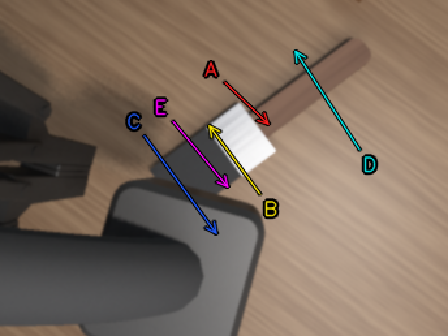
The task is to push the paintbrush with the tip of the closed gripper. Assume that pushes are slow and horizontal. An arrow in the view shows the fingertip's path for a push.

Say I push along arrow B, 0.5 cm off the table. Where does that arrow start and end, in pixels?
From (259, 193) to (209, 126)

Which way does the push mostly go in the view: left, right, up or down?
up

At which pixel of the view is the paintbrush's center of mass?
(253, 130)

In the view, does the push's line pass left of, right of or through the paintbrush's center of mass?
Left of it

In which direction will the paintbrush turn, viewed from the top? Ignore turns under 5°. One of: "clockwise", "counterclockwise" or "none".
clockwise
